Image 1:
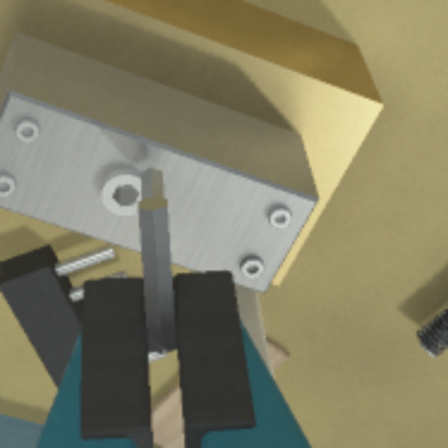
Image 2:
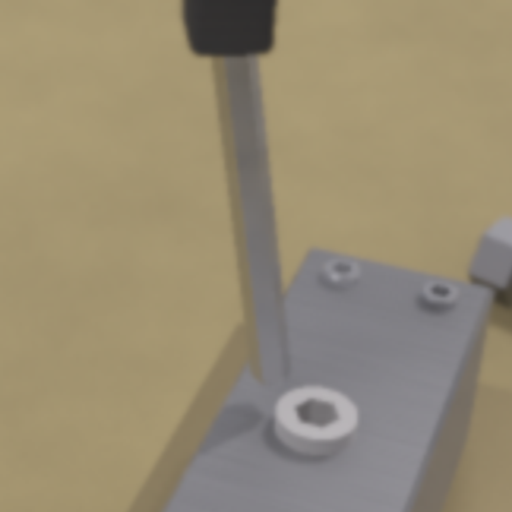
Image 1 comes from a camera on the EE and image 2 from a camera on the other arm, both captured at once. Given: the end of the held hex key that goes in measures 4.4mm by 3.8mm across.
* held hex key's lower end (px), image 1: (151, 177)
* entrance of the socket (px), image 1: (125, 195)
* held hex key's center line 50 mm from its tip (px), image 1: (160, 319)
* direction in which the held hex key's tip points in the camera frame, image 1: [-0.03, -0.35, 0.93]
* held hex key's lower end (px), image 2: (271, 374)
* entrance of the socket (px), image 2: (316, 412)
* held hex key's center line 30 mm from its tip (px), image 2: (244, 138)
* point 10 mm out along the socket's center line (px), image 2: (325, 337)
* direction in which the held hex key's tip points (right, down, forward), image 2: [0.18, 0.80, 0.57]
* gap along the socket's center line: 1.5 mm
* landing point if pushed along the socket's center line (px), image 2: (270, 385)
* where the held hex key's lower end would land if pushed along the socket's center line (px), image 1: (151, 173)

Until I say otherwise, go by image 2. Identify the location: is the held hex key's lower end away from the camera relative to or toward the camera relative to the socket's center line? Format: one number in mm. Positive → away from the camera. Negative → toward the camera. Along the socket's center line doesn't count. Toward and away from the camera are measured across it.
3.8

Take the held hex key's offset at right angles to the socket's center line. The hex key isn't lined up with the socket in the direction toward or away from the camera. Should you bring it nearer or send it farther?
Nearer

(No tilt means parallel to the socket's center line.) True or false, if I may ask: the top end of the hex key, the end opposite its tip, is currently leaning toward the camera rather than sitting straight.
True

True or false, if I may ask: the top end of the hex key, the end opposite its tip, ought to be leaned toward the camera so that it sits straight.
False

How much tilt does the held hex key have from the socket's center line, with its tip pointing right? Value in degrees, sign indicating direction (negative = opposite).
9

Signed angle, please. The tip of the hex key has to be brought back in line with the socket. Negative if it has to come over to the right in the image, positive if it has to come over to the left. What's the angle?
9°
